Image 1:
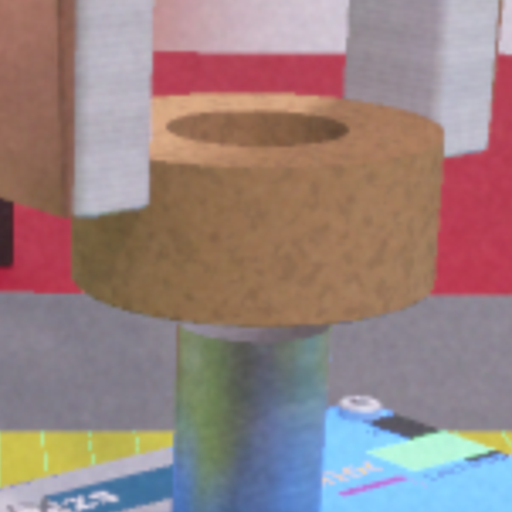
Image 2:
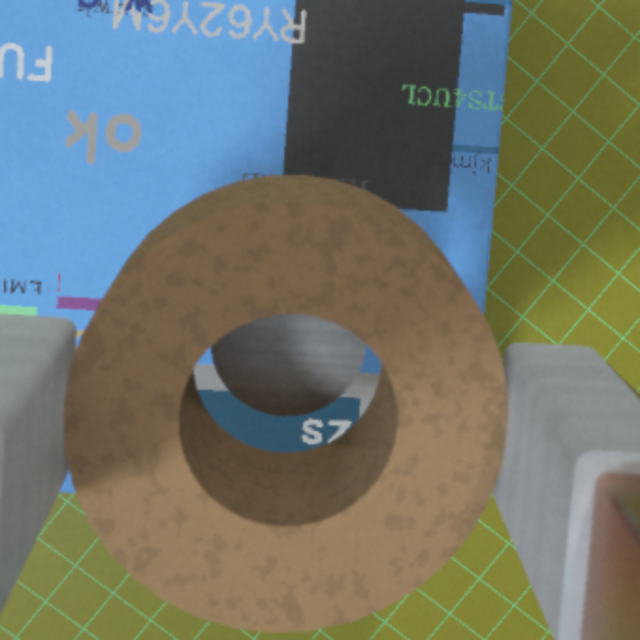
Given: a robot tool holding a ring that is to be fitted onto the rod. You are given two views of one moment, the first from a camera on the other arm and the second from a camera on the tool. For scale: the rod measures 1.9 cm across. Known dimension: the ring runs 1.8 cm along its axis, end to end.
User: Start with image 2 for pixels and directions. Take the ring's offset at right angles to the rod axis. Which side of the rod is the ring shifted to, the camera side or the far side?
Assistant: The far side, 0.9 mm.

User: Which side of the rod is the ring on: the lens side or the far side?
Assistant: the far side

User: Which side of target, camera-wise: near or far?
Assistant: Far.
